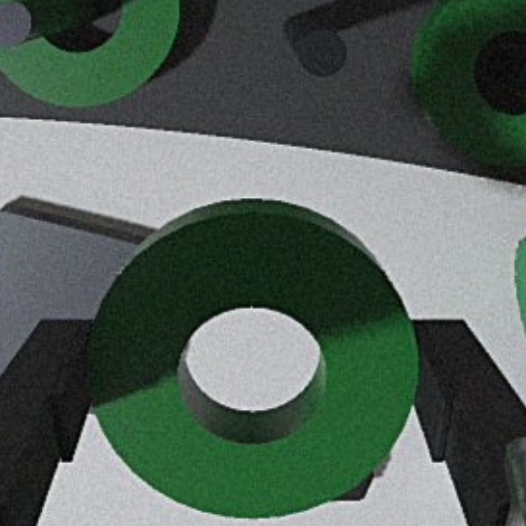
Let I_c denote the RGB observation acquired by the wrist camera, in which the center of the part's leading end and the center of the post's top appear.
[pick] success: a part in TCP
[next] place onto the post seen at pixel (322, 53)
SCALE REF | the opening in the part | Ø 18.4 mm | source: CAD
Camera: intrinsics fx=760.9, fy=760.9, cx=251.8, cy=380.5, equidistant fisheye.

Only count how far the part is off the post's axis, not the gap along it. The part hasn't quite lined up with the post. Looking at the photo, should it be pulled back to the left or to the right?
It should be pulled back to the right.

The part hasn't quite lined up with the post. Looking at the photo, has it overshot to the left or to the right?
It has overshot to the left.

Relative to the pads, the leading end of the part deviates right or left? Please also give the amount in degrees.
0.1 degrees right

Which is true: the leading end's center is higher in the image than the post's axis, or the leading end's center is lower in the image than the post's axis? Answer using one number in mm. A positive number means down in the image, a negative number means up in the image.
+37.7

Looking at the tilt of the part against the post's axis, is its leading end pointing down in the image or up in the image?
Down

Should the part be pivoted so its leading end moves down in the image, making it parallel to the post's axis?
No

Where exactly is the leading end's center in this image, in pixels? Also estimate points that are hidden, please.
(252, 349)

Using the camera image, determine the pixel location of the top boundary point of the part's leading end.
(252, 198)

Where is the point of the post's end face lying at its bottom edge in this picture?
(322, 76)

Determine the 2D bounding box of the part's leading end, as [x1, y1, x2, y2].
[101, 198, 403, 481]

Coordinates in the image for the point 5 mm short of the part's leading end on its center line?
(252, 363)

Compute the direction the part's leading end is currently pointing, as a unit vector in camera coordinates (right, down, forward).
[0.00, -0.40, 0.92]

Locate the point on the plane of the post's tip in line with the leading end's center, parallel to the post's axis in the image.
(252, 293)

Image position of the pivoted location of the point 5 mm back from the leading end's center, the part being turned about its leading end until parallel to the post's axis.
(252, 367)
